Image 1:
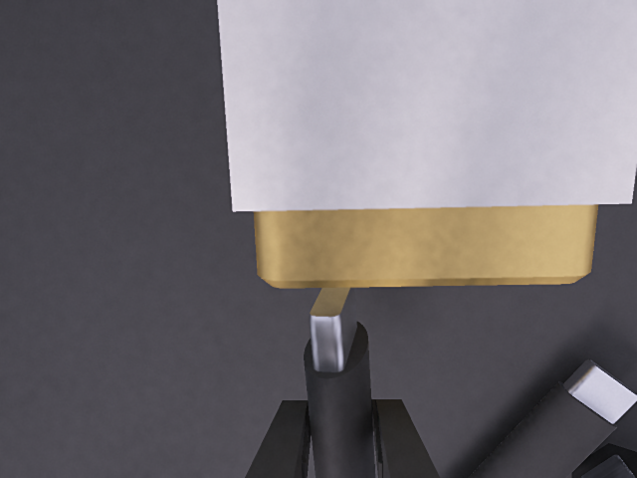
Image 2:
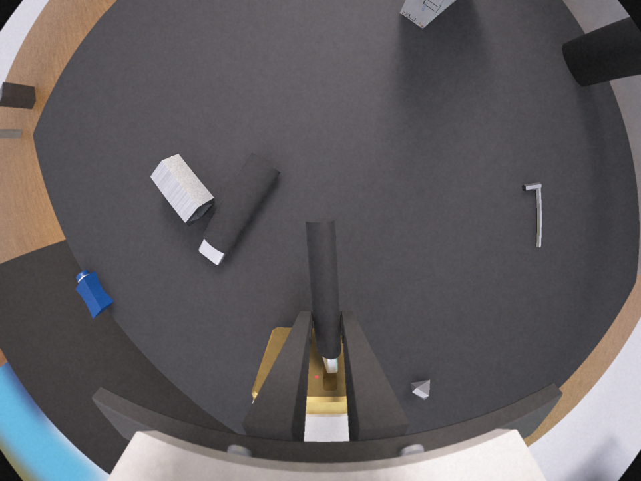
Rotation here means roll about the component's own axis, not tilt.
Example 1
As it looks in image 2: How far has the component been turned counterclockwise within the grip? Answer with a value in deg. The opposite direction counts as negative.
11
